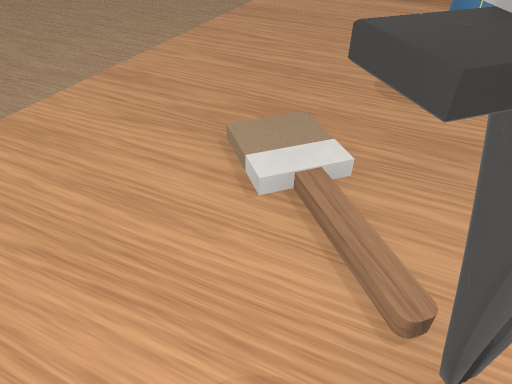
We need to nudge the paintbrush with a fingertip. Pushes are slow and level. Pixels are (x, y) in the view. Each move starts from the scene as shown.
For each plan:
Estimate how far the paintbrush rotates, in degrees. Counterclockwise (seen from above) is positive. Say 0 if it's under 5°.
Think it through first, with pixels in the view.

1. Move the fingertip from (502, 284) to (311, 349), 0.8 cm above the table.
Center of mass: (304, 173)
Looking along the push, its line passes 10.8 cm left of the center of mass.
Pushing on the left turns it clockwise.
Answer: -23

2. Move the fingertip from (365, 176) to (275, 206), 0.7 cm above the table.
Center of mass: (304, 173)
Looking along the push, its line passes 2.1 cm left of the center of mass.
Pushing on the left turns it clockwise.
Answer: -32

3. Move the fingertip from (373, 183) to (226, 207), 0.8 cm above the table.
Center of mass: (304, 173)
Looking along the push, its line passes 2.2 cm left of the center of mass.
Pushing on the left turns it clockwise.
Answer: -49

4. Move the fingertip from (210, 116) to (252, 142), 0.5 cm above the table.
Center of mass: (304, 173)
Looking along the push, its line passes 0.1 cm left of the center of mass.
That leaves almost no lever to turn it.
Answer: 0

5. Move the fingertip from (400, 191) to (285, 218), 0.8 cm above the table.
Center of mass: (304, 173)
Looking along the push, its line passes 3.6 cm left of the center of mass.
Pushing on the left turns it clockwise.
Answer: -30
